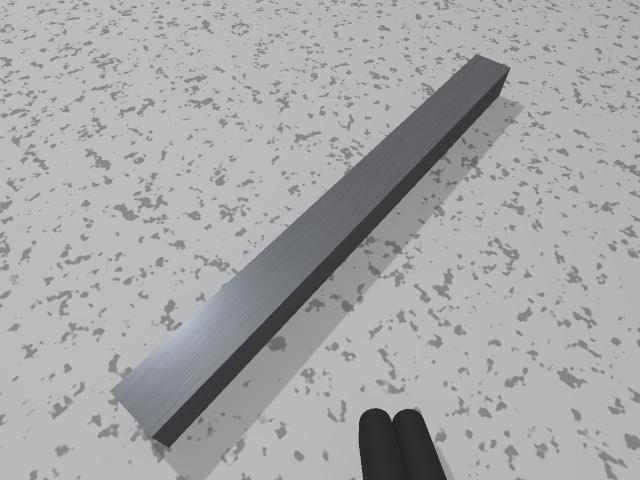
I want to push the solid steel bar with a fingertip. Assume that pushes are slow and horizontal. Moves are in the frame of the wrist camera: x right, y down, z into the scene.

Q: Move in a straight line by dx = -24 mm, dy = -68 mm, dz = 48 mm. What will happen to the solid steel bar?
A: It slides, and turns clockwise by about 15° (seen from above).
